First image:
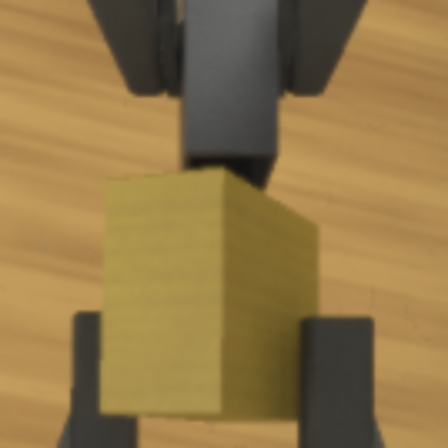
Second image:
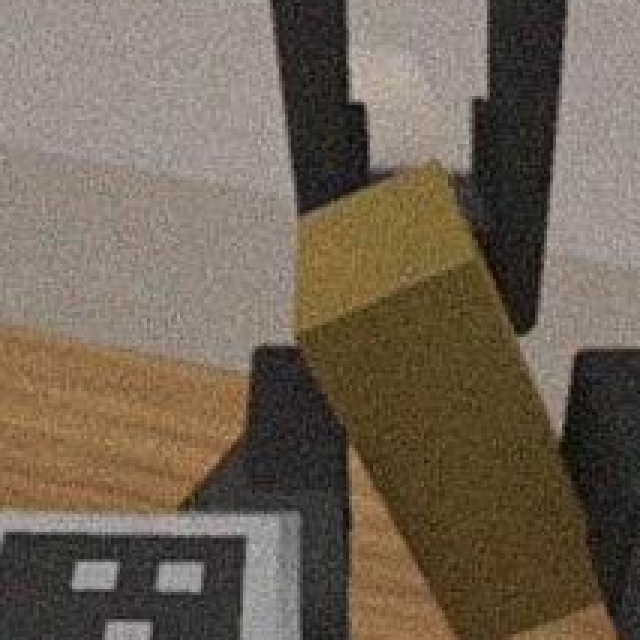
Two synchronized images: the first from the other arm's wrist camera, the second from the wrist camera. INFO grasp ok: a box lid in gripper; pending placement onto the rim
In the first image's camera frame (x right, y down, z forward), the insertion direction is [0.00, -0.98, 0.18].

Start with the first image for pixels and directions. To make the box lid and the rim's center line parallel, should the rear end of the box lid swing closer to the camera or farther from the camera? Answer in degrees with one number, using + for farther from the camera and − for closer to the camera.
-2
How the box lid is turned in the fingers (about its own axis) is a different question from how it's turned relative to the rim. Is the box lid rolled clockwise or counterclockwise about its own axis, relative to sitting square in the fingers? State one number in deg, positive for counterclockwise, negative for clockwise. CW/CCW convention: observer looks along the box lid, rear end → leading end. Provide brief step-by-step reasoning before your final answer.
Across its leading end, its midline runs from (169, 207) to (276, 198)
Square in the fingers, that would run from (163, 201) to (279, 204)
So it's rolled about 26° counterclockwise
Final answer: 26
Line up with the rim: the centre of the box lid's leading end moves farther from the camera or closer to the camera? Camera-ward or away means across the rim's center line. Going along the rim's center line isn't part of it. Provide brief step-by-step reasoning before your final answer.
The first image: leading end at (222, 202), rim at (224, 187)
The second image: leading end at (437, 336), rim at (436, 371)
Let g be the gap along the axis, d the offset away from the first image's camera, and s the offset to the right in the first image
s ≈ -0.3 mm
In the first image it looks 1.9 mm out along the axis: 0.97 g + 0.26 d = 1.9
In the second image it looks -3.2 mm out along the axis: 0.43 g + 0.88 d + 0.2 s = -3.2
Solving: g = 3.4 mm, d = -5.2 mm
Final answer: farther
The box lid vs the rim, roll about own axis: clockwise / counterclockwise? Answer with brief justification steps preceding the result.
Across its leading end, its midline runs from (169, 207) to (276, 198)
Matched to the rim, that would run from (163, 201) to (279, 204)
So it's rolled about 26° counterclockwise
Final answer: counterclockwise
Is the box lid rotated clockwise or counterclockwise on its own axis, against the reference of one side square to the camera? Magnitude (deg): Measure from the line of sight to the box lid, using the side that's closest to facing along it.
23° counterclockwise
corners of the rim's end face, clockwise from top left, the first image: (185, 152), (279, 153), (256, 215), (178, 214)
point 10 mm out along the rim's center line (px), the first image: (224, 266)
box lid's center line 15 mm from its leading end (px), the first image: (220, 328)
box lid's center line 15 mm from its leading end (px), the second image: (454, 411)
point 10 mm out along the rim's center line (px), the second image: (448, 416)
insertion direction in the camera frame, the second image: [-0.06, -0.43, 0.90]
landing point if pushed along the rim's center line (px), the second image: (433, 322)
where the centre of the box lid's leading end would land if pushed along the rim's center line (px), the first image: (222, 175)
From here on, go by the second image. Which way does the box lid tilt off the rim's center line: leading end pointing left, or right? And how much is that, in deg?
1° right
